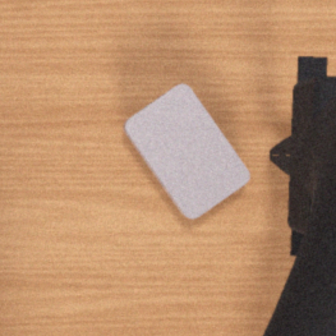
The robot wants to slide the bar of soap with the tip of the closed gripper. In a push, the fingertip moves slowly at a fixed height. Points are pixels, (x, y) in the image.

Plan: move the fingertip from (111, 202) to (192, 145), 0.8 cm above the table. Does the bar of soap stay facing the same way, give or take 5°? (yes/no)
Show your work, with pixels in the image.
In the image, it goes mostly right.
The center of mass is at (185, 151).
The push's line passes through the center of mass.
Pushing right, through the center of mass, slides it with almost no turn.
Answer: yes
